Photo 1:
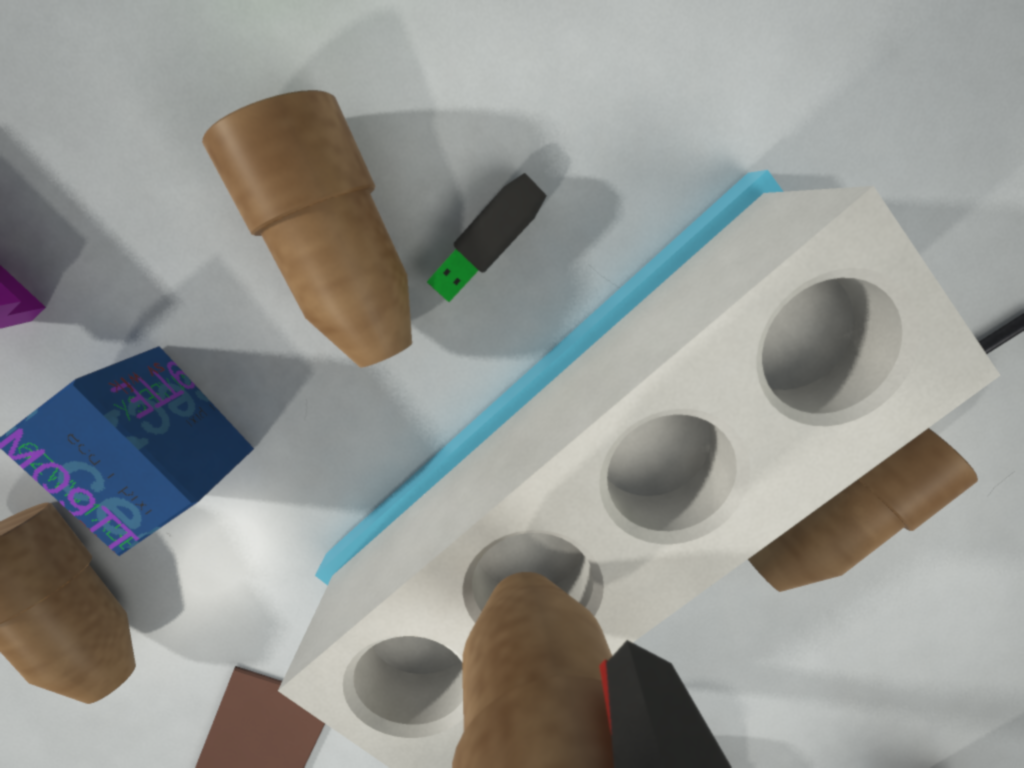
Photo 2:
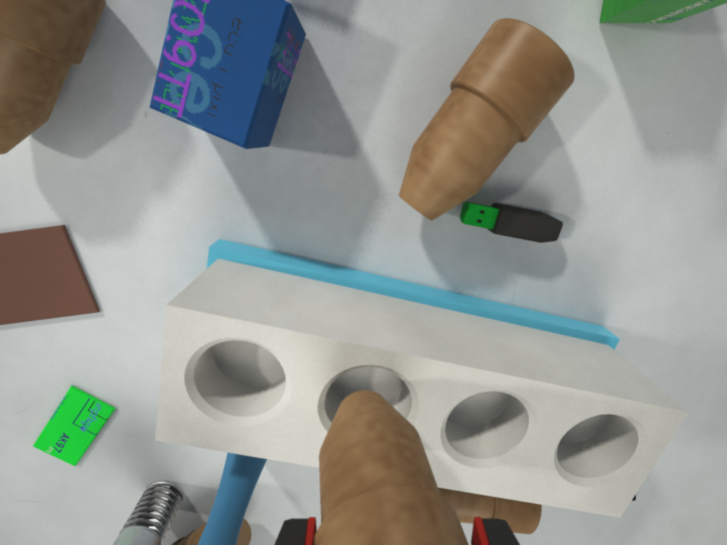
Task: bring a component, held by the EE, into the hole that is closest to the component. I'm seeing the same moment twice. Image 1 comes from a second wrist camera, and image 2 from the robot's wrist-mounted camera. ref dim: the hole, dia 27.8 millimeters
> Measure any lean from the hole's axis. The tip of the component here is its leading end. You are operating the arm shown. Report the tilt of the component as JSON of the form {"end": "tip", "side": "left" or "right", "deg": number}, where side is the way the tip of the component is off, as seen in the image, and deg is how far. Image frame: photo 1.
{"end": "tip", "side": "left", "deg": 5.6}
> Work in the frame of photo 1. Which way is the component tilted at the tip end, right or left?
Left
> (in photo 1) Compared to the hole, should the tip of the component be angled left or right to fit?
Right.
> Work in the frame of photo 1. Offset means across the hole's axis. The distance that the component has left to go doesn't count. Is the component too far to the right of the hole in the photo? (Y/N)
N
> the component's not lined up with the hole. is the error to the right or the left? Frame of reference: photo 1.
to the left
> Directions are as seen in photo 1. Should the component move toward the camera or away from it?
toward
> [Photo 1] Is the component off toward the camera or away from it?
away
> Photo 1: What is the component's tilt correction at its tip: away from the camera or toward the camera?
The tip needs 4.3° toward the camera.
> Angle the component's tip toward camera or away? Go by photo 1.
toward
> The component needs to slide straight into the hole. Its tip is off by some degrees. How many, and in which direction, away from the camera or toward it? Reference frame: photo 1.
4.3 degrees, away from the camera.
